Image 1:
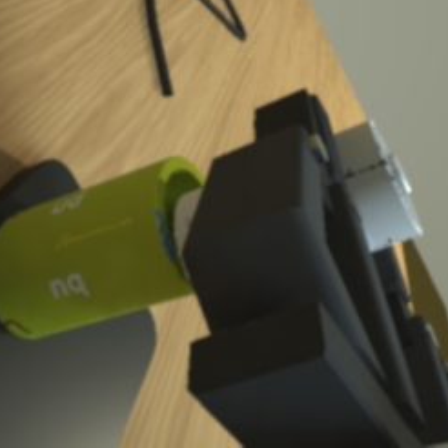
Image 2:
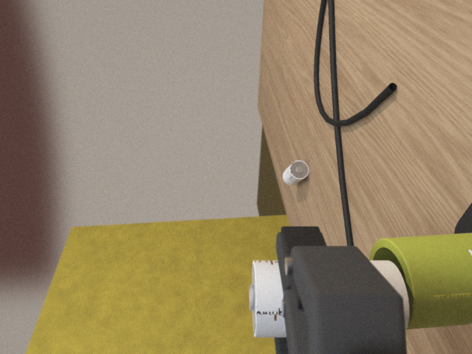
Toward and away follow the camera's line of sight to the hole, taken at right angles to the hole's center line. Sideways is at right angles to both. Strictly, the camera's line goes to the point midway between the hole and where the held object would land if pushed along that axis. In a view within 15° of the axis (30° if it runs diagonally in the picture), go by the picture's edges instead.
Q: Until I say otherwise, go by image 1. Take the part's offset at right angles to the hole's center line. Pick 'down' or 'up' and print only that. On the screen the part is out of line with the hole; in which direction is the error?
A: down

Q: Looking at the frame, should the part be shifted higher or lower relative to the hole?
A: Higher

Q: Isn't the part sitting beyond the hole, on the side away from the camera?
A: No

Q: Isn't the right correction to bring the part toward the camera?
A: No

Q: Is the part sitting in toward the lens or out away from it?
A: in

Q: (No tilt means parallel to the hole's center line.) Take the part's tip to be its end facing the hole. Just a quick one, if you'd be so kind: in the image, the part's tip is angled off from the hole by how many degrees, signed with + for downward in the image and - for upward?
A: +3°

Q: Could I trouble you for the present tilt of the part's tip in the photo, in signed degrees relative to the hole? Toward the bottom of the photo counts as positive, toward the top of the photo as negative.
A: +3°

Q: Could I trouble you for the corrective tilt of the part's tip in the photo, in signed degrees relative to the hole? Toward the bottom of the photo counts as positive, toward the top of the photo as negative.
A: -3°

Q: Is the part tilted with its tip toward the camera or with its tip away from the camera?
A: It's tilted 4° with its tip toward the camera.

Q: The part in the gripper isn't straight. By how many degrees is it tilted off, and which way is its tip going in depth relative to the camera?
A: 4°, tip toward the camera

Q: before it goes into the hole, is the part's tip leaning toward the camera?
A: yes
